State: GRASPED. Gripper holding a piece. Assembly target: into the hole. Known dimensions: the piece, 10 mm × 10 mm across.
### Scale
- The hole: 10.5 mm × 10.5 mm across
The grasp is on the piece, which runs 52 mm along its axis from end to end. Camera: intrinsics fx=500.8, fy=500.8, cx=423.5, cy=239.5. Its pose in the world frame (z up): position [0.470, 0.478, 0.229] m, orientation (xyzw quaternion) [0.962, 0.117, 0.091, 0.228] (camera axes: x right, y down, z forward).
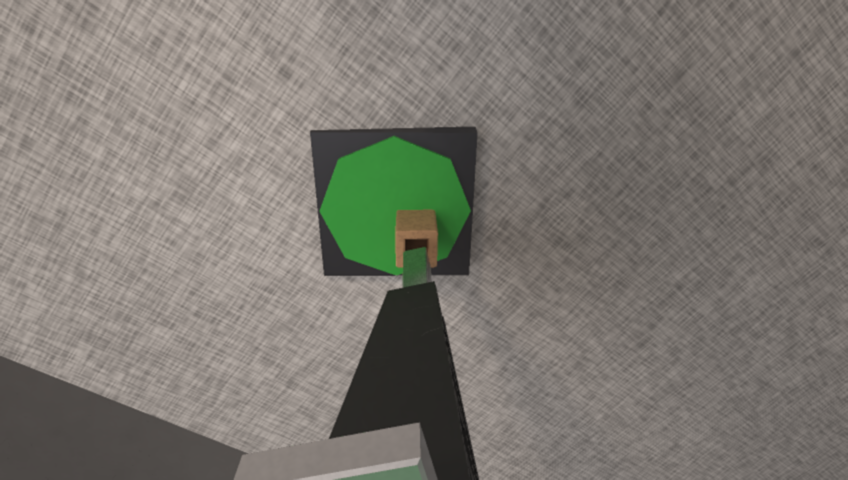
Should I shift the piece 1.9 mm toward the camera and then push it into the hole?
No. That move goes the wrong way. Twist the piece 13.0° clockwise, as seen from its back end. Shift the piece 1.9 mm away from the camera. Then slide it straight in.

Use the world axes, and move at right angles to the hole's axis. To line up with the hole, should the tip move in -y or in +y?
-y

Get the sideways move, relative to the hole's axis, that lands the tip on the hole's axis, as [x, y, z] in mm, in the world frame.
[0.5, -1.8, 0.0]

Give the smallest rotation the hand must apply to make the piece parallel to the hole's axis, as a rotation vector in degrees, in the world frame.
[0, 0, 0]

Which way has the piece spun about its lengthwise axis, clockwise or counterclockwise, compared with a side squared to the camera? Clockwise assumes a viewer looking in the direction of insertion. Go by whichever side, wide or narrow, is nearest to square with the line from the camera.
counterclockwise
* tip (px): (417, 259)
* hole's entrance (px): (416, 249)
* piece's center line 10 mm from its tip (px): (417, 271)
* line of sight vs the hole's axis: 28.7°
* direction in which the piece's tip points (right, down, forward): [-0.03, -0.46, 0.89]
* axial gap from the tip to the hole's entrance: 11.9 mm
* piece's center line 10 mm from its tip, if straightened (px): (417, 271)
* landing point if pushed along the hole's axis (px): (416, 246)
